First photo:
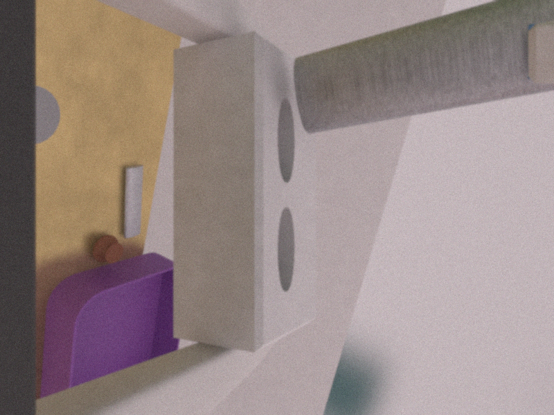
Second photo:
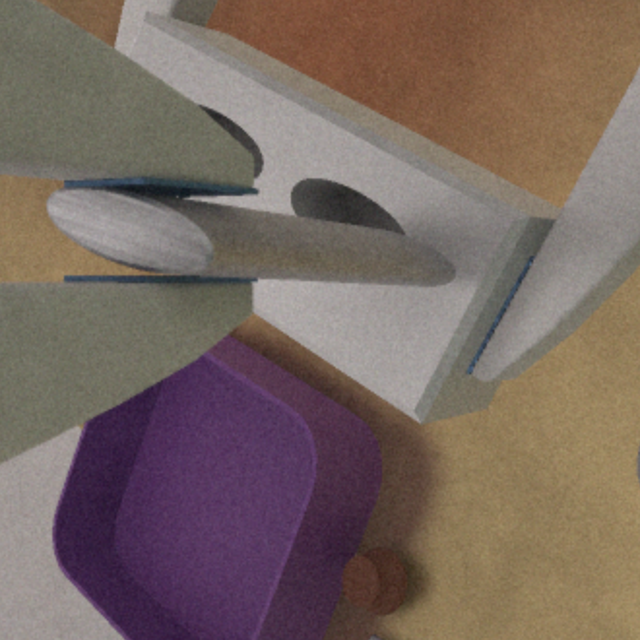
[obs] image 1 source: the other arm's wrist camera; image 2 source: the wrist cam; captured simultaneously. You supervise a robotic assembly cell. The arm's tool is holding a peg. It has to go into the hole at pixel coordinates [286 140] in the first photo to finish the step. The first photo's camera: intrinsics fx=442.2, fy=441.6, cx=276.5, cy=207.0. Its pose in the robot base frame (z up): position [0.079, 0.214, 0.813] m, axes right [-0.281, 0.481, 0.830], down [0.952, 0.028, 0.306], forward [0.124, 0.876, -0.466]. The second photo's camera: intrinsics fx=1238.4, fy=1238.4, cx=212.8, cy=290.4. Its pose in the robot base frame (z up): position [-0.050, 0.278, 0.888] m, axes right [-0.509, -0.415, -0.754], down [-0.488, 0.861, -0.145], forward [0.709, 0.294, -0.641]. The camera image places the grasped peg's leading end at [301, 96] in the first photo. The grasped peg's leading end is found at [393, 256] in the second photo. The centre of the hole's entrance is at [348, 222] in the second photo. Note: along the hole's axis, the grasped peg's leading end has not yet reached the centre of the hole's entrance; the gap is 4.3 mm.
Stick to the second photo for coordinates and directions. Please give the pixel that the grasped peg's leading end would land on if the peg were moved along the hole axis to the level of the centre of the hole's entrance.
[407, 257]
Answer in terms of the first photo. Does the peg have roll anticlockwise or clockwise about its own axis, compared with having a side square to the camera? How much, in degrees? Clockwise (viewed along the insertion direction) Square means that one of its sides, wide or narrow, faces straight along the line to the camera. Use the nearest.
Clockwise, 6°
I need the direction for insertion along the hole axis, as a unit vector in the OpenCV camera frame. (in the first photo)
[-0.88, 0.00, 0.48]
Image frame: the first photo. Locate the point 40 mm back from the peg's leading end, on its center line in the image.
[470, 57]
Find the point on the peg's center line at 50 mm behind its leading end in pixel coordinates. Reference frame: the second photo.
[226, 239]
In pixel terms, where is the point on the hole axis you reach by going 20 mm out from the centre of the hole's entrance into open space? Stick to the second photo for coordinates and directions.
[278, 217]
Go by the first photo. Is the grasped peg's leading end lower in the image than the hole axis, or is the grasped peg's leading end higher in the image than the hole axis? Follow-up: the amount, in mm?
Higher, 10.7 mm
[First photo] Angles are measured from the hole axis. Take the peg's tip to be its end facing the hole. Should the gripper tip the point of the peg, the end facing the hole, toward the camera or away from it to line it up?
Toward the camera
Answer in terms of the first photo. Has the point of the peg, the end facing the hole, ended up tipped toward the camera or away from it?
Away from it
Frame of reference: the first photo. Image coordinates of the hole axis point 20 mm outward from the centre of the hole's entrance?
[360, 134]
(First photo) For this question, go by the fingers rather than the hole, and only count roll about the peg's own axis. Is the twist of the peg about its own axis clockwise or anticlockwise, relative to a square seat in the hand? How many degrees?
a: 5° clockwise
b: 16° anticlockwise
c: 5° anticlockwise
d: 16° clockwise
d
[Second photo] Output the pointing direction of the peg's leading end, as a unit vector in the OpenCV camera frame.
[0.48, 0.01, 0.87]
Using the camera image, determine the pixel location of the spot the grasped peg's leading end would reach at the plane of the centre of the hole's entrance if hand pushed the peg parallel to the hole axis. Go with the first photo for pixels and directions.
[286, 98]
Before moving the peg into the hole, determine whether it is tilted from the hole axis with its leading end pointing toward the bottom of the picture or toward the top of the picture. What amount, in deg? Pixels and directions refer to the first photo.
Down, 5°
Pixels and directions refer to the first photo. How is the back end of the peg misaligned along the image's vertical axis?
Tilted up
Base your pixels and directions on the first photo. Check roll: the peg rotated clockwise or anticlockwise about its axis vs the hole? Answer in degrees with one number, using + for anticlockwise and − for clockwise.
12
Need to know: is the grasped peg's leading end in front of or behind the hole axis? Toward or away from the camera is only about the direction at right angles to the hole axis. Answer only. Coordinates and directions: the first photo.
Behind
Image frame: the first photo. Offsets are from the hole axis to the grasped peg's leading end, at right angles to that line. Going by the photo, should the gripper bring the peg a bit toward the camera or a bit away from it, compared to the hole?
A bit toward the camera, 2.5 mm.
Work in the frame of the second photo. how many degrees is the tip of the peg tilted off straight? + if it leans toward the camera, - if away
-5°
